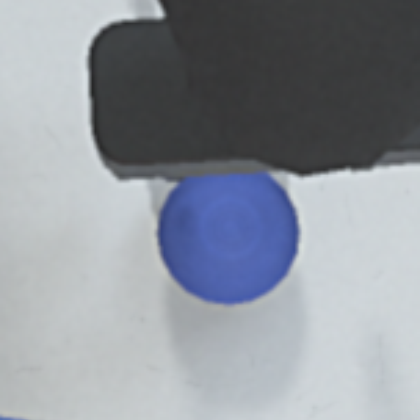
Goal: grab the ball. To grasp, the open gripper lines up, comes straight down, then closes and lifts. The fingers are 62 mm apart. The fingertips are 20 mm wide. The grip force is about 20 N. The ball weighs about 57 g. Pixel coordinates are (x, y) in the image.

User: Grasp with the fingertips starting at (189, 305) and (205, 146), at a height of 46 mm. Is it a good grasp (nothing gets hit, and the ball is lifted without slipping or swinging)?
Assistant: No
